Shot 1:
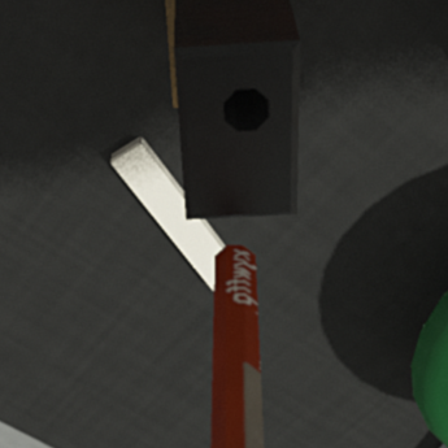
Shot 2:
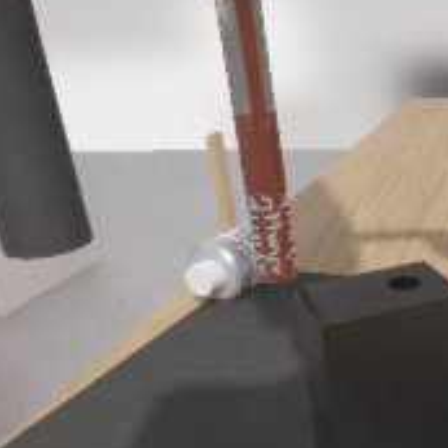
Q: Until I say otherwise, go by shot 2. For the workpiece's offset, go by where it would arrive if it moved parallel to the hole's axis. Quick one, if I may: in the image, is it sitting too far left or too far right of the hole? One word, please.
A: left
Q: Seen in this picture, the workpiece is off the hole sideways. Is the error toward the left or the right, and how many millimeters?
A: Toward the left, 25 mm
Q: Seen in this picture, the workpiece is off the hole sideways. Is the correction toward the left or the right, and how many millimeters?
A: Toward the right, 25 mm
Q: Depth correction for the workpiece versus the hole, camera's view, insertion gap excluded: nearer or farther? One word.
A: farther
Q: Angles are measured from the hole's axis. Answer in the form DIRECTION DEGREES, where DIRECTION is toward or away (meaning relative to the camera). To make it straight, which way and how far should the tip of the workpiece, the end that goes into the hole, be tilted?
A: away 2.1
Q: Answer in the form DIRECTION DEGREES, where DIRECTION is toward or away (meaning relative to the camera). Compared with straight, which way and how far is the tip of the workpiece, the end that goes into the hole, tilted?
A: toward 2.1
